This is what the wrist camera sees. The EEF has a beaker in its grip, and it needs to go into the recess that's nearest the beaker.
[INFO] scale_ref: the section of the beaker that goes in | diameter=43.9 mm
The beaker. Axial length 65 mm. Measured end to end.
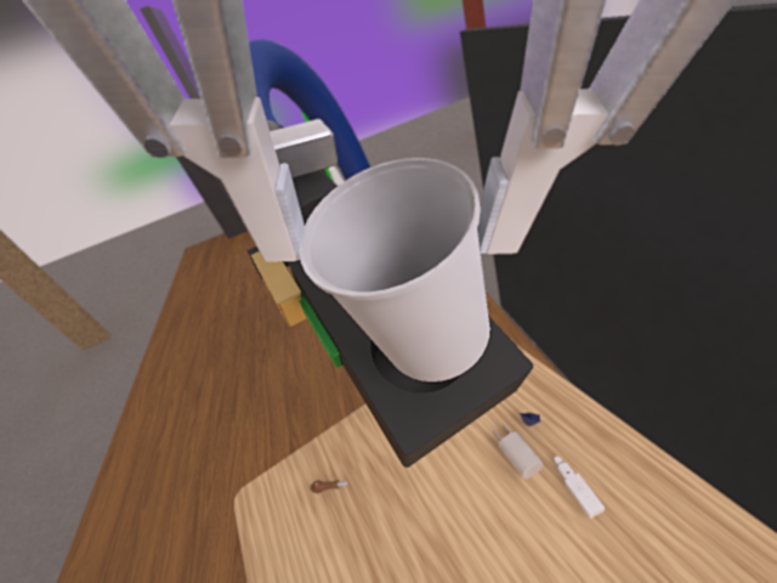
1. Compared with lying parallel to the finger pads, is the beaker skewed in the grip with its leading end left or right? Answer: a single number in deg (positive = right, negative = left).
18
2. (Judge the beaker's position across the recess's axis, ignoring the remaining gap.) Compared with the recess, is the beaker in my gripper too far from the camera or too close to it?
It's too close to the camera.
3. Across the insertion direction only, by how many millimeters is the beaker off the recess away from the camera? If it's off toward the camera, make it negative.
-5.8 mm
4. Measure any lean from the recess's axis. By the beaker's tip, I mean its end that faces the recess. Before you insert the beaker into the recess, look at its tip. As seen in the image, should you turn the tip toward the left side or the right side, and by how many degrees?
The left side, 17 degrees
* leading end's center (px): [435, 330]
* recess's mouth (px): [419, 345]
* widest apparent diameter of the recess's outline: 99 px
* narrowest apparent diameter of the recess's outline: 88 px
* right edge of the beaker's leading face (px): [489, 330]
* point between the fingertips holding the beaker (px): [391, 244]
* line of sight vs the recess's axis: 27 deg
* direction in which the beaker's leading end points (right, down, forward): [0.31, 0.58, 0.75]
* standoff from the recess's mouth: 26.4 mm
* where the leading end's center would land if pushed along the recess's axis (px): [430, 357]
